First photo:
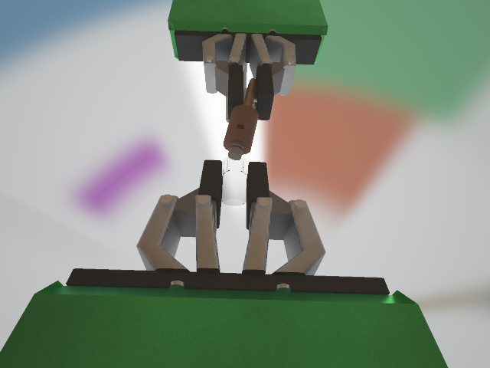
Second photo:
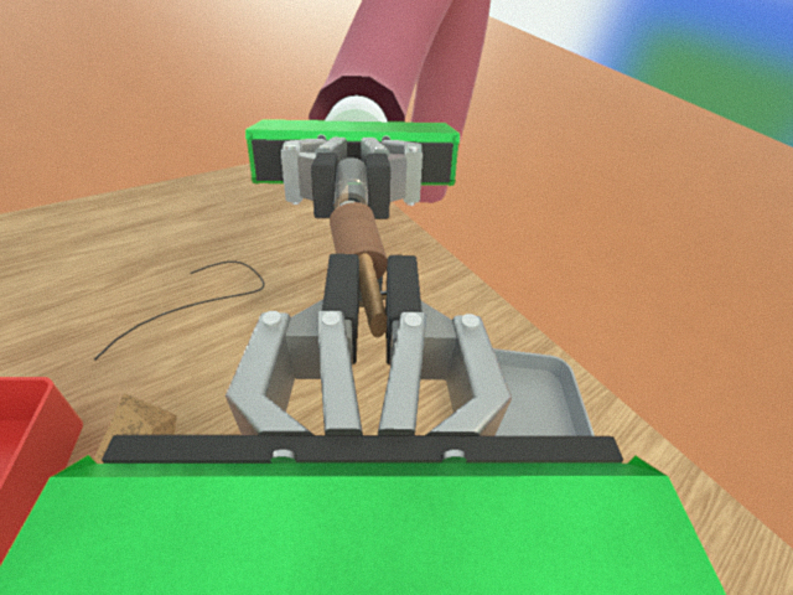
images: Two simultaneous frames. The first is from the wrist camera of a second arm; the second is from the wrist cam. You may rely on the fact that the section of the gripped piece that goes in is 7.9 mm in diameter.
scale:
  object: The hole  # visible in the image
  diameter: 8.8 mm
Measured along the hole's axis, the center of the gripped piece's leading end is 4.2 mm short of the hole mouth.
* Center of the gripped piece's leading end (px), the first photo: [234, 156]
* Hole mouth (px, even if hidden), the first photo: [235, 161]
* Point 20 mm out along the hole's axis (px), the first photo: [236, 131]
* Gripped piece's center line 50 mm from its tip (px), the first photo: [251, 90]
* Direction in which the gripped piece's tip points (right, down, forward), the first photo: [-0.21, 0.89, -0.41]
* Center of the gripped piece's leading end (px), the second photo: [348, 208]
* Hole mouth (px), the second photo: [351, 206]
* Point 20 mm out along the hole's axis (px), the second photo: [350, 242]
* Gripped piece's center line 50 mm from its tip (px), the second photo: [375, 313]
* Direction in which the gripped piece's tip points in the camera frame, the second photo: [-0.23, -0.76, 0.60]
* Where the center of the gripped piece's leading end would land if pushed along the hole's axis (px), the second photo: [348, 201]
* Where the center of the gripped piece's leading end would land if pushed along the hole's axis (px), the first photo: [234, 163]
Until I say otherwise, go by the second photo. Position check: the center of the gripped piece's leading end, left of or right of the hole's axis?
Left
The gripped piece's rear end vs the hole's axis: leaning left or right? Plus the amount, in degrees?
Right, 11°
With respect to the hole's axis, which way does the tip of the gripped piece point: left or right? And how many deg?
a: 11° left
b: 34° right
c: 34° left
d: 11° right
a
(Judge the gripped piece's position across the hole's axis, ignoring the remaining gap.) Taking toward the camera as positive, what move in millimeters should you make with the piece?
-2.5 mm
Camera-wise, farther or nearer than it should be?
Nearer
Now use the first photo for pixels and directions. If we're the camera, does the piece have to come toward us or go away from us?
toward us
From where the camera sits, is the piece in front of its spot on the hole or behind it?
behind
